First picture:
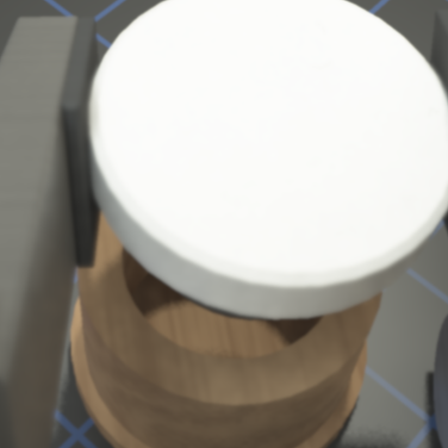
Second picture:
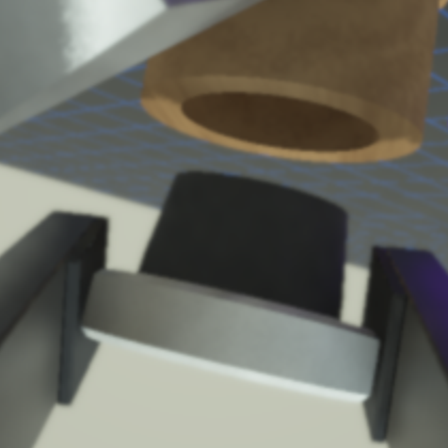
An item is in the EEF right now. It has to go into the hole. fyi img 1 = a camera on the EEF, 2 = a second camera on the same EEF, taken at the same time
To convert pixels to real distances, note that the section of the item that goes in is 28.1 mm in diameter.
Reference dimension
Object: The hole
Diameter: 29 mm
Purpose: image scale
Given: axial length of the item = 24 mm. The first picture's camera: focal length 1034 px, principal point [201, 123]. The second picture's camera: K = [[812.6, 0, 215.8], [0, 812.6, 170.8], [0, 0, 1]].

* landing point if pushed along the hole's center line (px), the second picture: [273, 120]
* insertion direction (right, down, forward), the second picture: [0.17, -0.97, 0.19]
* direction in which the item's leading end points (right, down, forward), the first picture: [-0.11, 0.59, 0.80]
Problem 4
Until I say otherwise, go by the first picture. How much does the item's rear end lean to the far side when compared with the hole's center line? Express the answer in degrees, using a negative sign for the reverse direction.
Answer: 1
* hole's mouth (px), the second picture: [278, 125]
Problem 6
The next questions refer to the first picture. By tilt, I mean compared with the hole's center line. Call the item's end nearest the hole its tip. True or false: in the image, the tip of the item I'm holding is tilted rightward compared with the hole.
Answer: False
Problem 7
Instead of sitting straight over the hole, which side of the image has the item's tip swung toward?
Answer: Left
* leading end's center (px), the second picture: [260, 197]
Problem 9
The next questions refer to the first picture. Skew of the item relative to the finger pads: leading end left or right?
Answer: left
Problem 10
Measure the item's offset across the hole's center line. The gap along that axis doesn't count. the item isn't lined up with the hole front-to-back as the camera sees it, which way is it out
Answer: forward, toward the camera
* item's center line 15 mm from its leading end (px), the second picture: [236, 302]
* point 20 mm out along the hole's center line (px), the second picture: [257, 261]
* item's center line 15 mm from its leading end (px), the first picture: [265, 159]
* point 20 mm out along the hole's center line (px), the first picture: [243, 173]
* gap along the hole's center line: 11.3 mm
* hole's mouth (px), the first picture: [231, 256]
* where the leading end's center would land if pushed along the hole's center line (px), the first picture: [239, 271]
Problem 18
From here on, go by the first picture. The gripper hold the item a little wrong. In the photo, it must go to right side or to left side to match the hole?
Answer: Left side
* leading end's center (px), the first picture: [246, 227]
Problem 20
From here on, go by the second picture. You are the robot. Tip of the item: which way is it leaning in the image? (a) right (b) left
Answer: a
